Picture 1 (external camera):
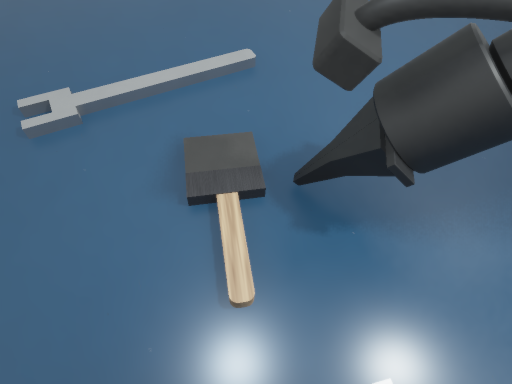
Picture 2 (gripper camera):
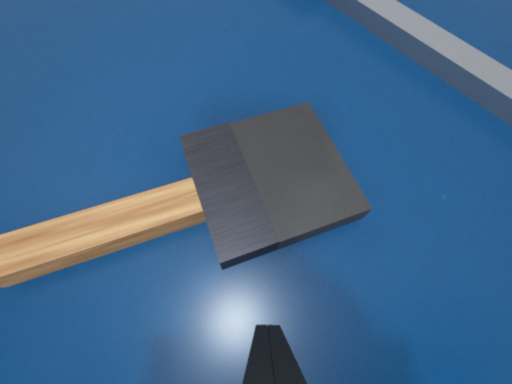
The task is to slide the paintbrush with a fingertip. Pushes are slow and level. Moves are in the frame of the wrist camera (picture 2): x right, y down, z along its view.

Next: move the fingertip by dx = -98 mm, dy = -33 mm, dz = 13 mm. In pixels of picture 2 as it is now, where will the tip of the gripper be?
[36, 238]

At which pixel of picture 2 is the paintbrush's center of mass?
[219, 192]

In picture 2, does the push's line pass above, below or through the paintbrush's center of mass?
Below it

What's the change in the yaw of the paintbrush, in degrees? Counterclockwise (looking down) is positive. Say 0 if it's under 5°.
-9
